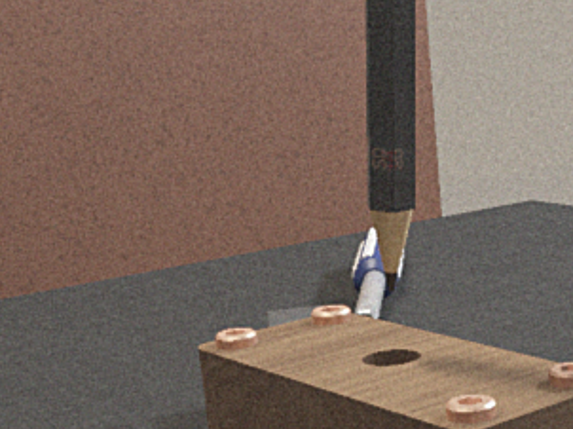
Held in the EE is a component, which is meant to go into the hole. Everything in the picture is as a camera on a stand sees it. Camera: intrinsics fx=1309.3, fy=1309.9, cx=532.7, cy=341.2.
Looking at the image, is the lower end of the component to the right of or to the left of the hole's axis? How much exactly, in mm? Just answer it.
Right, 0.9 mm
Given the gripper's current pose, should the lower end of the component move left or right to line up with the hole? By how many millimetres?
Left, 0.9 mm
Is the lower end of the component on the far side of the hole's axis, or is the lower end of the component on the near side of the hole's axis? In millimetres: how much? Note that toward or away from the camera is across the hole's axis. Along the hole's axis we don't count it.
Far side, 1.2 mm
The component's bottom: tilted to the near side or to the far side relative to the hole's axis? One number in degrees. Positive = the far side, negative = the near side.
6
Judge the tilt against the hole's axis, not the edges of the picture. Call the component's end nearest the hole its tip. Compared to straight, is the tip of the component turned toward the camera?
No
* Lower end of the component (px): (391, 290)
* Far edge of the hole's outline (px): (390, 349)
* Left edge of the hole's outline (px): (361, 360)
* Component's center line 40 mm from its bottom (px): (390, 32)
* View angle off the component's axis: 72°
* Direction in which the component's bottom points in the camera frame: [-0.03, 0.94, 0.35]
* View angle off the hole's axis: 75°
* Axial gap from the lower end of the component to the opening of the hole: 10.5 mm
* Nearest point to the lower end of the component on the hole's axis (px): (385, 293)
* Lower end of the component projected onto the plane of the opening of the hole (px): (397, 355)
